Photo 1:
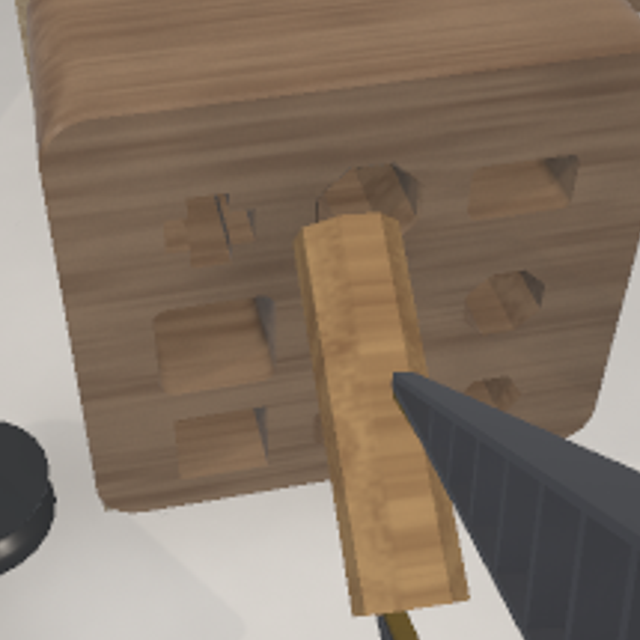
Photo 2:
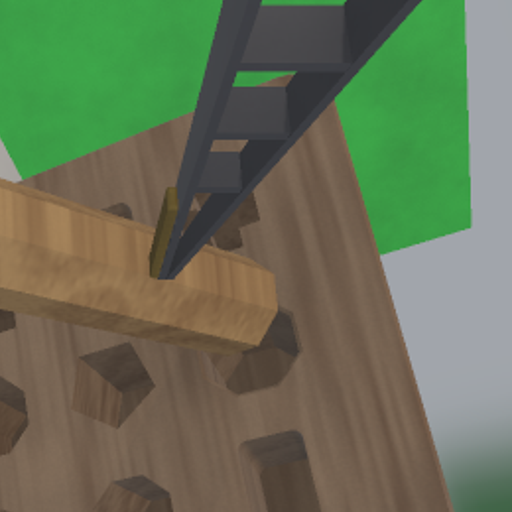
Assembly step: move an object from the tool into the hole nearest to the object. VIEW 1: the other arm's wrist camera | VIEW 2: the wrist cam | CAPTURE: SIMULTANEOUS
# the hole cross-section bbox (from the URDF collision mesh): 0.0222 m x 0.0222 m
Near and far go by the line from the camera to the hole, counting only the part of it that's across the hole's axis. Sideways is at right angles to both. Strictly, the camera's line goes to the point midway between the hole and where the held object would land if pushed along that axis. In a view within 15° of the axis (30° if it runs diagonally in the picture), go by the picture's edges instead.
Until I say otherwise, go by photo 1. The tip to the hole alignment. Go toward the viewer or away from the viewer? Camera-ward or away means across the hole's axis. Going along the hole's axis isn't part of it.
Away

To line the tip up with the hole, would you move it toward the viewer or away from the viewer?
Away

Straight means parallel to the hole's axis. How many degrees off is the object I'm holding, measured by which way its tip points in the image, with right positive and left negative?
12°

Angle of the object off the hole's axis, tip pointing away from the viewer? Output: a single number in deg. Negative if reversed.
-30
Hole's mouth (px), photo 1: [369, 209]
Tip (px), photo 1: [345, 231]
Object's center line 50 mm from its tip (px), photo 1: [386, 467]
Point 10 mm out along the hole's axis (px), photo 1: [381, 238]
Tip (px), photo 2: [238, 307]
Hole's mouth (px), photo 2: [247, 345]
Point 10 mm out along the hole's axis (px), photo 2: [240, 332]
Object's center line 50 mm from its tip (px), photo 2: [68, 262]
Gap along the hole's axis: 6.9 mm
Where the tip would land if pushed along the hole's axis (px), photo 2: [243, 318]
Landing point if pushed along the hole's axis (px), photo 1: [337, 211]
